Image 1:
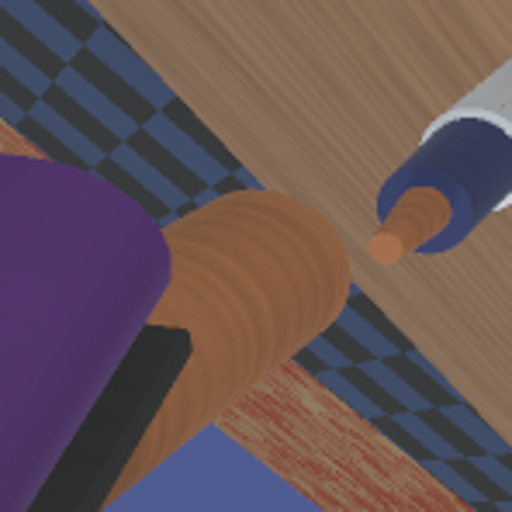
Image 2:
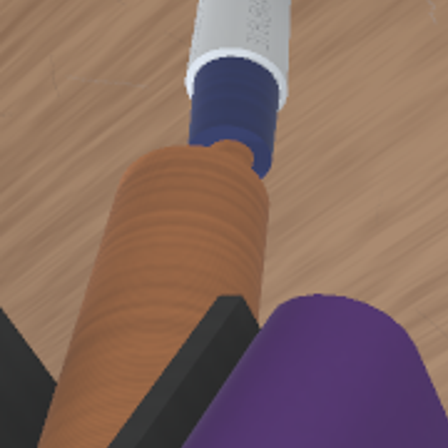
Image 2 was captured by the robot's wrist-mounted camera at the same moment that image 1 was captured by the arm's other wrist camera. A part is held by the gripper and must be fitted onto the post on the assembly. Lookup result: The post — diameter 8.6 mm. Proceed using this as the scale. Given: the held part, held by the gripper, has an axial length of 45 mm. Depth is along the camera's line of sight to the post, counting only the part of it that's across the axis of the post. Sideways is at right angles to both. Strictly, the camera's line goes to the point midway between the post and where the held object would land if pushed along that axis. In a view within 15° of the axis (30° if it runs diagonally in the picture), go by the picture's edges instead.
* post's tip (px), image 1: (385, 248)
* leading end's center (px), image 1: (268, 266)
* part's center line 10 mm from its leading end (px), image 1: (200, 312)
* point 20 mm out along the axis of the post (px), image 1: (289, 342)
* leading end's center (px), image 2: (195, 200)
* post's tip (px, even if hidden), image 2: (225, 208)
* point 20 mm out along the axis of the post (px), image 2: (212, 329)
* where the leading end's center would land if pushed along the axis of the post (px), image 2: (201, 160)
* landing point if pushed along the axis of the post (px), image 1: (305, 236)
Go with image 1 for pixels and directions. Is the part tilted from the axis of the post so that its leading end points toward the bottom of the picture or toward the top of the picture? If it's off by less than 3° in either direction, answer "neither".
neither
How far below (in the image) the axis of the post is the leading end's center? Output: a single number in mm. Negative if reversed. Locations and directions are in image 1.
-1.2
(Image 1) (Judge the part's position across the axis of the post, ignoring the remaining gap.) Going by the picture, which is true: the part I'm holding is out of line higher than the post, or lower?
higher
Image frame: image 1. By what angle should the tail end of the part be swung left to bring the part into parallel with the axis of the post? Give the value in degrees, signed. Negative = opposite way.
-4
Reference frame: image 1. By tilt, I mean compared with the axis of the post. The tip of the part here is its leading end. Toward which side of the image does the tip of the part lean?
Right
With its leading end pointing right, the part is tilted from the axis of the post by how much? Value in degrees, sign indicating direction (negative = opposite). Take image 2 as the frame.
+1
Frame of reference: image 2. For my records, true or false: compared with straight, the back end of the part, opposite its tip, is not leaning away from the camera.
True
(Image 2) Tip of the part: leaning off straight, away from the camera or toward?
Away
